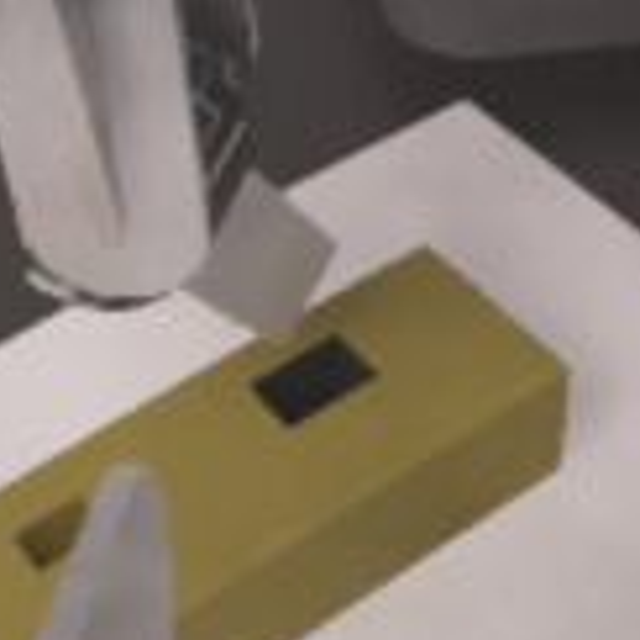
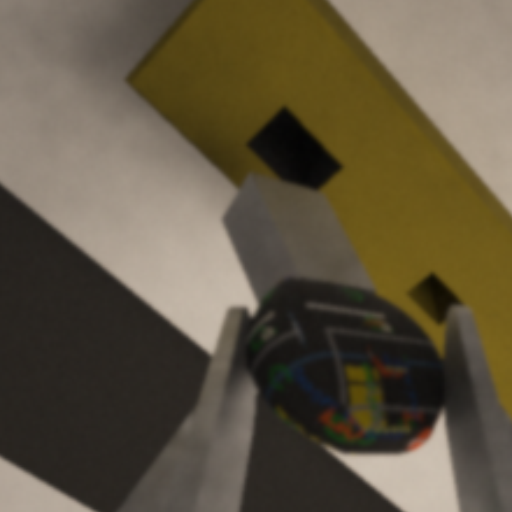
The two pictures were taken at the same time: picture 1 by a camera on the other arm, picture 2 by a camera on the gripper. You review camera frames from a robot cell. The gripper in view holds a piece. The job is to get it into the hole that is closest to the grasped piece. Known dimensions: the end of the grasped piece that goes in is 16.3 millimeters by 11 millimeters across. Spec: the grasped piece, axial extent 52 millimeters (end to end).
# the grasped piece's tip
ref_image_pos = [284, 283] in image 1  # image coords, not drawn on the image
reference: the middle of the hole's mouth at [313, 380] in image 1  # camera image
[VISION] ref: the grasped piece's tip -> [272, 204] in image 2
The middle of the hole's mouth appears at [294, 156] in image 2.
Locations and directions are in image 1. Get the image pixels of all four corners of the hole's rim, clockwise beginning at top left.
[245, 385], [335, 332], [380, 375], [289, 430]

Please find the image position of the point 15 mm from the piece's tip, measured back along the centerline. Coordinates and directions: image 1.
[230, 242]

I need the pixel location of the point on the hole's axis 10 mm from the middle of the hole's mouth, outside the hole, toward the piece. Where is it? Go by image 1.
[308, 332]

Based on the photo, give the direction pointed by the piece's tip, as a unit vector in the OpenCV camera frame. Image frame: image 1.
[0.38, 0.19, 0.91]

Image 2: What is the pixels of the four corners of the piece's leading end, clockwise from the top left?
[250, 171], [320, 192], [291, 232], [222, 216]

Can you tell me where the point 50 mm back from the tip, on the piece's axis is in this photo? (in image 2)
[381, 429]

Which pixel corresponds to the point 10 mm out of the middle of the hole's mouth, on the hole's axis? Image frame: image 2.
[291, 173]

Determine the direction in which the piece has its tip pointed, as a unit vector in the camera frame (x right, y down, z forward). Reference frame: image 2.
[-0.38, -0.78, 0.50]

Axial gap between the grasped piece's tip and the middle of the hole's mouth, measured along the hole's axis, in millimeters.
16.4 mm

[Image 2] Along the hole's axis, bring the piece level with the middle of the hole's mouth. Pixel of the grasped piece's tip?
[279, 172]

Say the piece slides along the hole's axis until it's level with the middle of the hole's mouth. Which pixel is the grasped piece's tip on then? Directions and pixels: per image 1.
[293, 362]

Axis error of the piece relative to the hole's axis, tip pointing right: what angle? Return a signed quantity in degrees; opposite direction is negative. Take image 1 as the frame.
+25.6

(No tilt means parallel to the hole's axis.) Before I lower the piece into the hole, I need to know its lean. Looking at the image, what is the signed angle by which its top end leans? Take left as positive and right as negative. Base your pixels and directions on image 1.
25.6°

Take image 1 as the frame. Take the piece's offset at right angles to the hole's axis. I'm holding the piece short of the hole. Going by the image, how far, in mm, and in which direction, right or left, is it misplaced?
2.7 mm, left

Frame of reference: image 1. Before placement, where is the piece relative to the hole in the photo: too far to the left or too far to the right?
It's too far to the left.

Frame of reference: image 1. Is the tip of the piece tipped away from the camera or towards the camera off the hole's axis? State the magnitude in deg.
Away, 19.0°

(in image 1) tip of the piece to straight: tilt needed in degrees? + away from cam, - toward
-19.0°

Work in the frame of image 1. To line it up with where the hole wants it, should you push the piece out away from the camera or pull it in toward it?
Pull in

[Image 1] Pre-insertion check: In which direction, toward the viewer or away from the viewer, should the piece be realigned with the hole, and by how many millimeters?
Toward the viewer, 3.9 mm

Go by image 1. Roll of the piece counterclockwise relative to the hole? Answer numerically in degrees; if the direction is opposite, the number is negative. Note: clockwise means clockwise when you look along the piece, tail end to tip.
+15.2

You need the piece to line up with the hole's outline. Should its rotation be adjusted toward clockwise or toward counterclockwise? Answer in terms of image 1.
It should be adjusted toward clockwise.

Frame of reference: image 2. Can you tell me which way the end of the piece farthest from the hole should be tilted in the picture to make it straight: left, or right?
Left

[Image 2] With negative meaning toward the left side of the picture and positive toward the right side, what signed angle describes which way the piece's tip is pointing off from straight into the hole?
-26.9°
